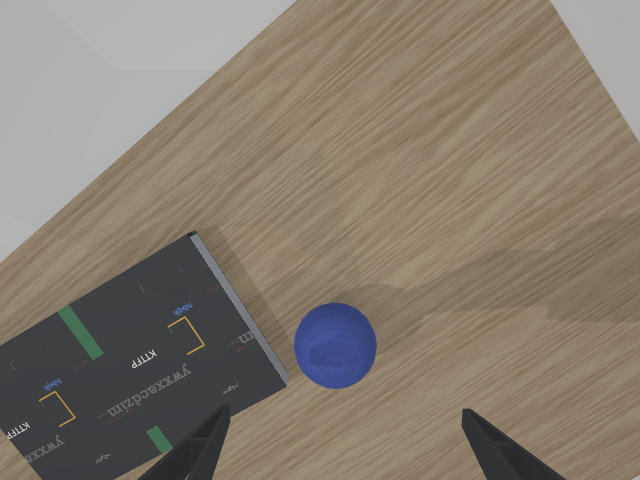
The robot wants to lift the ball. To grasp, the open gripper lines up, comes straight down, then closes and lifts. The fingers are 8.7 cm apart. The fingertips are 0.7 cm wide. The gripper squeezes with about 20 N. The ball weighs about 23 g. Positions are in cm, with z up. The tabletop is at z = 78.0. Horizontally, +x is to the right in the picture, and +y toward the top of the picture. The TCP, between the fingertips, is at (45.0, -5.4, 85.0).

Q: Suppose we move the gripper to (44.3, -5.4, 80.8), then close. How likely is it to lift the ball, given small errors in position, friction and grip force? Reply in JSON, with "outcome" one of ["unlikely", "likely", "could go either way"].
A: {"outcome": "could go either way"}

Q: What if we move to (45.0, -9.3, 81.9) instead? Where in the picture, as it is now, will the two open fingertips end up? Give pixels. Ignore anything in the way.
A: (250, 445) and (431, 448)

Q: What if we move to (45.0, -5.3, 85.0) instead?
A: (230, 411) and (462, 415)
